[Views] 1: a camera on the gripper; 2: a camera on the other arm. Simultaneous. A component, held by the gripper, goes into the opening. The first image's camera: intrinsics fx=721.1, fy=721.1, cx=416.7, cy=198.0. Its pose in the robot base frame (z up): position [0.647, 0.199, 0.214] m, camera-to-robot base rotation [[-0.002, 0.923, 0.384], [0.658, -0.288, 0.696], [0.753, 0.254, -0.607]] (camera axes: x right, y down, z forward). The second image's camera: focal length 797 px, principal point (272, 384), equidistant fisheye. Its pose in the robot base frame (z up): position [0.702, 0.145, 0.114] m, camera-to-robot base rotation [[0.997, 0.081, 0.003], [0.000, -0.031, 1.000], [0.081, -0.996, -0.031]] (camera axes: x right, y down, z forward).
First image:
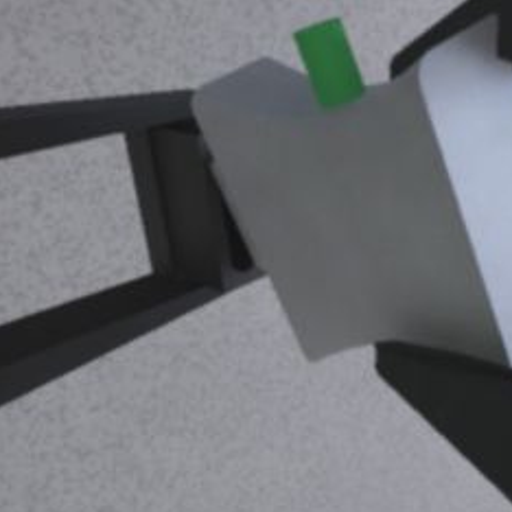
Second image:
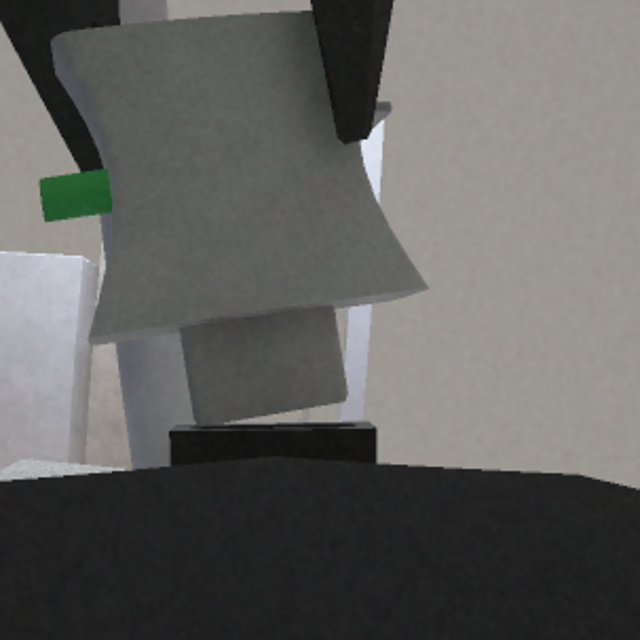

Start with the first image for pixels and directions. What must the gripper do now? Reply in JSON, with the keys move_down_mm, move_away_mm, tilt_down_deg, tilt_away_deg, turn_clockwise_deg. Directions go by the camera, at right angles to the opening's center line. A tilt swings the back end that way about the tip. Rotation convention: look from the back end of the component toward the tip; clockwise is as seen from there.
{"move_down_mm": -0.1, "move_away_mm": 0.0, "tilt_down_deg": 8, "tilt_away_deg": 3, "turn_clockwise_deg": 12}
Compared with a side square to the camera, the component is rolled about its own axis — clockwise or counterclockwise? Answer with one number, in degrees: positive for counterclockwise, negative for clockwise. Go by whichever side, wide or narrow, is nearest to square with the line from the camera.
+32
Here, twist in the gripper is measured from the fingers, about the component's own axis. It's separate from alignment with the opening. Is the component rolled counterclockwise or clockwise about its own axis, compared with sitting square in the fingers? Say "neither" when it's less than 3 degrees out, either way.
counterclockwise
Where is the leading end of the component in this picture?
(242, 211)
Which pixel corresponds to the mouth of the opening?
(236, 209)
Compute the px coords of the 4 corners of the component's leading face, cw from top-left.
(208, 161), (225, 151), (273, 258), (258, 269)
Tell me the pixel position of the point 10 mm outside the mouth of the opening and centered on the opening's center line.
(267, 219)
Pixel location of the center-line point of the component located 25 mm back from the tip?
(327, 216)
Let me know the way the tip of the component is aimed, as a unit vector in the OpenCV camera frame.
[-0.74, -0.02, 0.67]
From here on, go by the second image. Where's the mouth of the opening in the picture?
(273, 426)
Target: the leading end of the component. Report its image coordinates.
(273, 413)
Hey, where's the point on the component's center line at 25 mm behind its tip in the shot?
(248, 260)
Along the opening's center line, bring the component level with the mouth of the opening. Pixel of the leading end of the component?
(273, 426)
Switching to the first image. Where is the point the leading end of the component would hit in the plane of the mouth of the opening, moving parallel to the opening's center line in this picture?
(236, 210)
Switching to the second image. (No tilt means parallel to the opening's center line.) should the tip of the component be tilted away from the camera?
yes
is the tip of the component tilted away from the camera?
no
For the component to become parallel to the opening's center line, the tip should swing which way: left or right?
left
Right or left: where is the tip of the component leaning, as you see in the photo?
right
